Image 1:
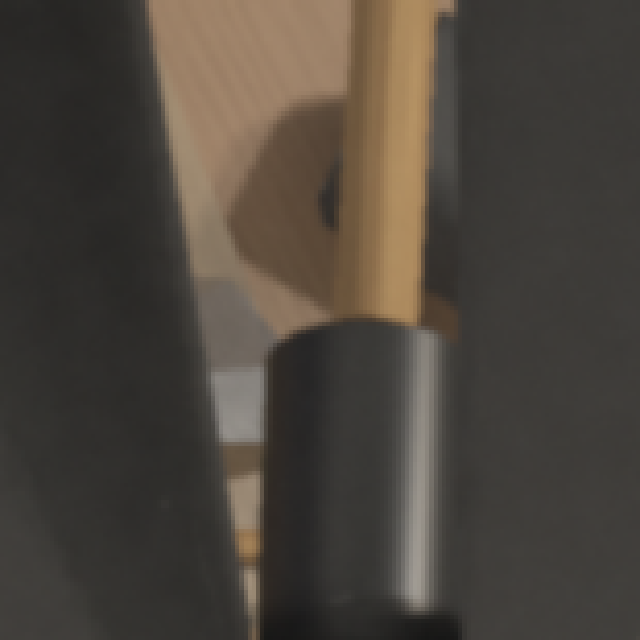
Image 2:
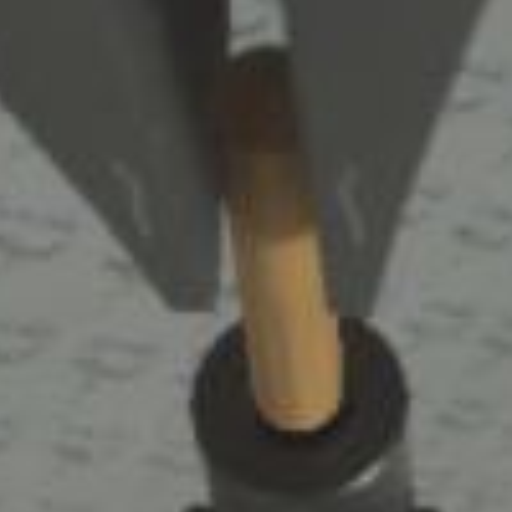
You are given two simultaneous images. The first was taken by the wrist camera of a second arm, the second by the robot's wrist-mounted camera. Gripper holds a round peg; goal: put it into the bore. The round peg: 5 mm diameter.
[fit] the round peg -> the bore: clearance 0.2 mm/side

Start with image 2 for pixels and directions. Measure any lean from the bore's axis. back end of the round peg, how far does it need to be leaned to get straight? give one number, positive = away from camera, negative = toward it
+6°
